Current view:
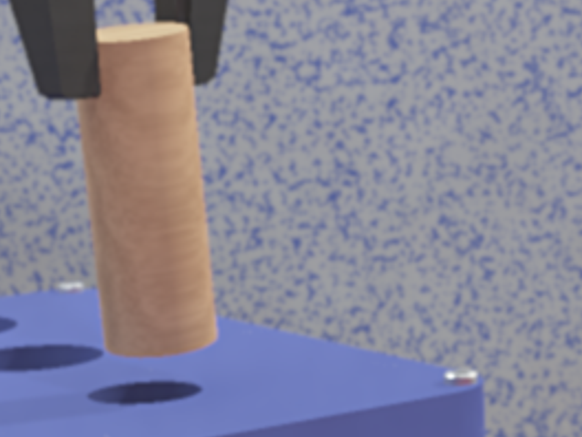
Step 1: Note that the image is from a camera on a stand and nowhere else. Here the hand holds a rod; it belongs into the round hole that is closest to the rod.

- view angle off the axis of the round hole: 79°
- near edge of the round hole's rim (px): x=145, y=403
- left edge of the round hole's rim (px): x=87, y=396
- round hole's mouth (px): x=145, y=392
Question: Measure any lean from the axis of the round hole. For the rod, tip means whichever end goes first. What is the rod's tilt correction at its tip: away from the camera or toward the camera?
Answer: The tip needs 6° toward the camera.
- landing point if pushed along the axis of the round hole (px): x=164, y=394
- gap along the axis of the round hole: 8.3 mm
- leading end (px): x=160, y=341
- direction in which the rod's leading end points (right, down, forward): [0.07, 0.95, 0.31]
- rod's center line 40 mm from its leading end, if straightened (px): x=143, y=79
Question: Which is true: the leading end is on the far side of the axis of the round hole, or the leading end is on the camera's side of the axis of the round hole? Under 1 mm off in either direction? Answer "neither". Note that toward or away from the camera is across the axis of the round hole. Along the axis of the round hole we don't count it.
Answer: camera's side
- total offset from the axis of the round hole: 3.7 mm
